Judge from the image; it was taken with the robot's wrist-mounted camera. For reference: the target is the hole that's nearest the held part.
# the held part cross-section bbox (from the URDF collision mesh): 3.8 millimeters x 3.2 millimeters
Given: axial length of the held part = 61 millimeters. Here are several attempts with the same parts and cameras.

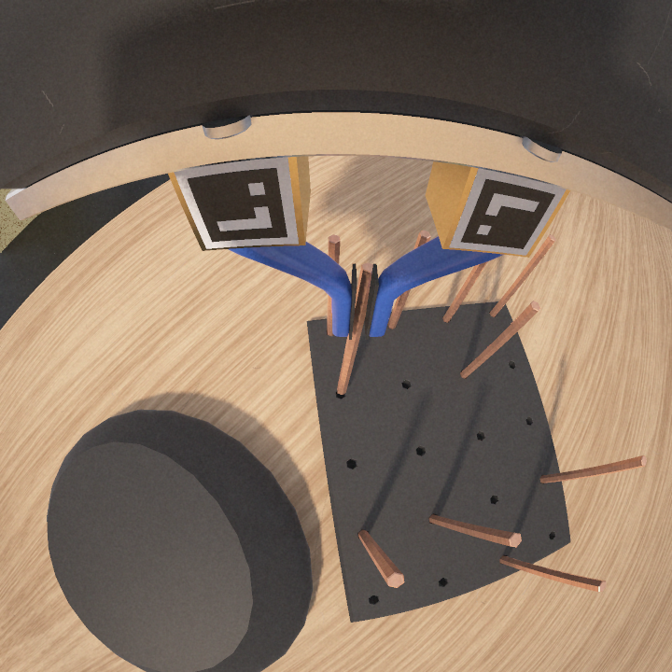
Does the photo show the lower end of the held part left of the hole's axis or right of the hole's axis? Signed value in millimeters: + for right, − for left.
0

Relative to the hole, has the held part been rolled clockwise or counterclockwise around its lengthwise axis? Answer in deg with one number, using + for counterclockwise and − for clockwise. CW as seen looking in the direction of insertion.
-2

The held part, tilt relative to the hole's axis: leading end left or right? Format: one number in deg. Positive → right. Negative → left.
-2

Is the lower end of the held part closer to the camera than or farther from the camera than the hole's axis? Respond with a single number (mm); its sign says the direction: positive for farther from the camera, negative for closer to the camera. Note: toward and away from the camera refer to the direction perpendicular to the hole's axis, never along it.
0
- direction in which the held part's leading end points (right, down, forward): [-0.09, 0.61, 0.79]

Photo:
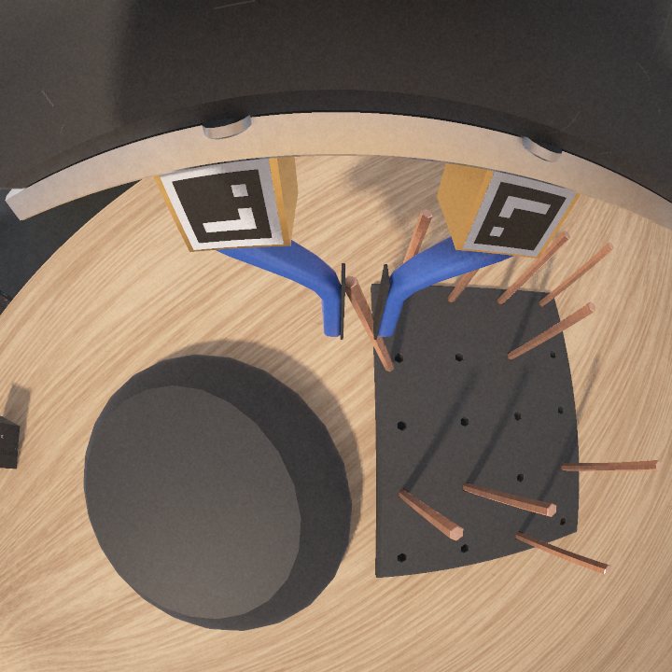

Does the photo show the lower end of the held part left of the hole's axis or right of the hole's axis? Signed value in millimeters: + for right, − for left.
-5

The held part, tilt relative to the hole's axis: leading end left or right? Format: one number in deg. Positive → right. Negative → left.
+18

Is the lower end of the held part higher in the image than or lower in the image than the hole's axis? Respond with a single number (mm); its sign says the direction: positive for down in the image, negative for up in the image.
+5
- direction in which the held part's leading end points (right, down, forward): [0.30, 0.40, 0.87]

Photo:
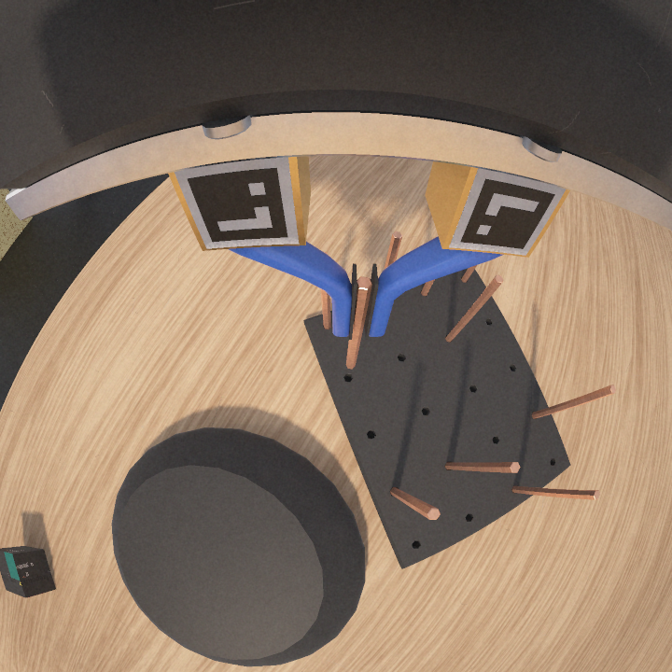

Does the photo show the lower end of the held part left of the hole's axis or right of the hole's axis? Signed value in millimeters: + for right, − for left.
0

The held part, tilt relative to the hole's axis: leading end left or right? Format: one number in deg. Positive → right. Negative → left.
0

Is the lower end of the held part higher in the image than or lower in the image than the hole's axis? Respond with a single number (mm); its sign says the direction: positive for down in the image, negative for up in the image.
0
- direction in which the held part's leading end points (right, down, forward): [0.00, 0.38, 0.92]
